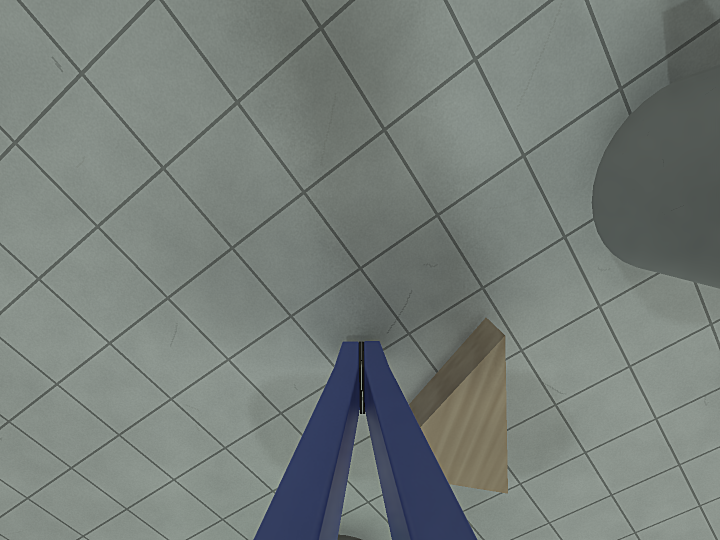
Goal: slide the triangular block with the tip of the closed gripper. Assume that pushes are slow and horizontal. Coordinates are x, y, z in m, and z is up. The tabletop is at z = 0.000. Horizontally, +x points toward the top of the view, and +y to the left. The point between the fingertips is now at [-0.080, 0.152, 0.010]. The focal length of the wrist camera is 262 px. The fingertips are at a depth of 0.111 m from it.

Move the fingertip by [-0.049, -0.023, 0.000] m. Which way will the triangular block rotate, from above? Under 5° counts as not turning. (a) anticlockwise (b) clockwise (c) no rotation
a
